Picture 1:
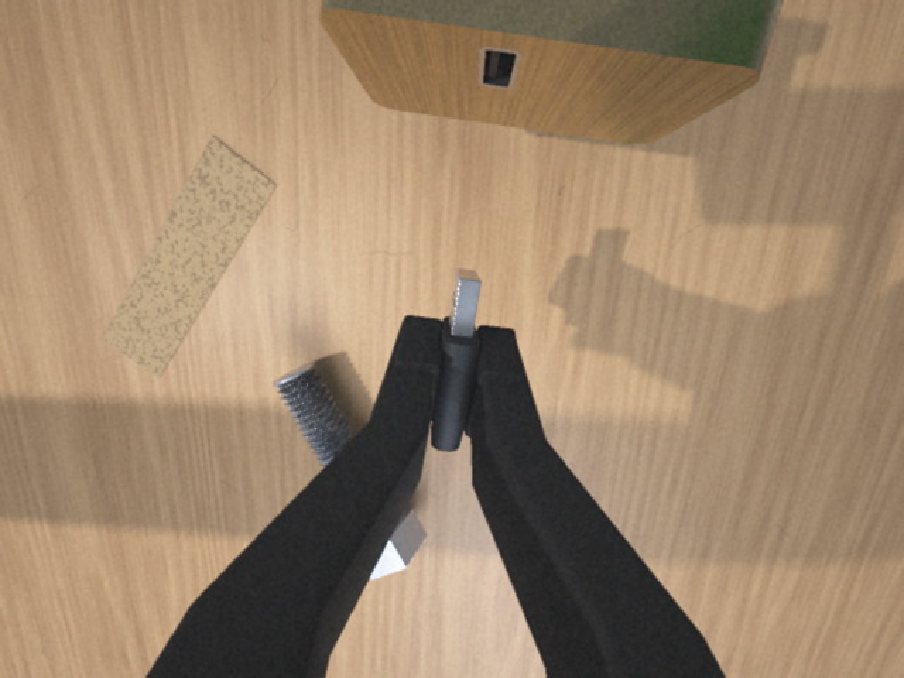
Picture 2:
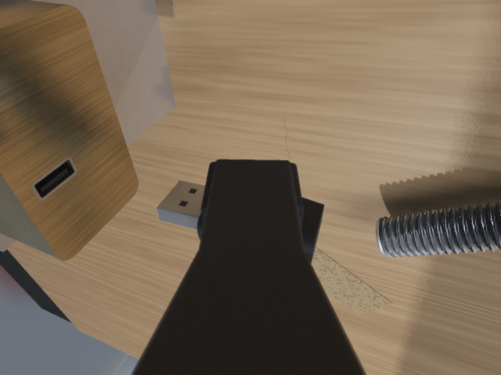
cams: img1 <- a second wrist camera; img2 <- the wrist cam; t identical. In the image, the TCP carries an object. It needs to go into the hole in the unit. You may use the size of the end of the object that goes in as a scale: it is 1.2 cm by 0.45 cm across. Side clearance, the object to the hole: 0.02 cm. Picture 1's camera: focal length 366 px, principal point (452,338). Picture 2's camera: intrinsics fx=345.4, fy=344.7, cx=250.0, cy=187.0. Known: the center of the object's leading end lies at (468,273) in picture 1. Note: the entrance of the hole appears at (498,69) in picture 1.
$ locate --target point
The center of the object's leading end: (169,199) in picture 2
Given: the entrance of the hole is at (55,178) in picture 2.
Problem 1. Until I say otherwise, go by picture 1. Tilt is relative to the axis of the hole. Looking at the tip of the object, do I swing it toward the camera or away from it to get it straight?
Away

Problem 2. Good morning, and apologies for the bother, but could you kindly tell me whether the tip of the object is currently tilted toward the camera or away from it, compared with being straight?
Toward

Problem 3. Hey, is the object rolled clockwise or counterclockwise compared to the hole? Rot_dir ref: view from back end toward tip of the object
clockwise

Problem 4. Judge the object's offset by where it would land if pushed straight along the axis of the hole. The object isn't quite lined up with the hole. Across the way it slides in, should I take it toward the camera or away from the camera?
toward

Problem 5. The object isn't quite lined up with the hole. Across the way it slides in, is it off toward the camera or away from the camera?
away
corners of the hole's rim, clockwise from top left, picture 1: (485,49), (516,53), (508,87), (482,83)
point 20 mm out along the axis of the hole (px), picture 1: (479,192)
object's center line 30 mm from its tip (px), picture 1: (449,398)
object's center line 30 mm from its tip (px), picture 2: (281,224)
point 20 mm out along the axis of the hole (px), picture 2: (110,197)
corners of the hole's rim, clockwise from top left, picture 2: (33,185), (68,159), (75,171), (41,198)
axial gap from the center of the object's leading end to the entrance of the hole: 35.4 mm
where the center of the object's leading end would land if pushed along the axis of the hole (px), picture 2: (68,167)
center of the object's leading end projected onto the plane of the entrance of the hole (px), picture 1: (497,82)

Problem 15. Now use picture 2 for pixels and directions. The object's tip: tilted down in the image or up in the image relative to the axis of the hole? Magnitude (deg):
down, 4.8 degrees

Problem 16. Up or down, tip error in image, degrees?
Down 4.8°
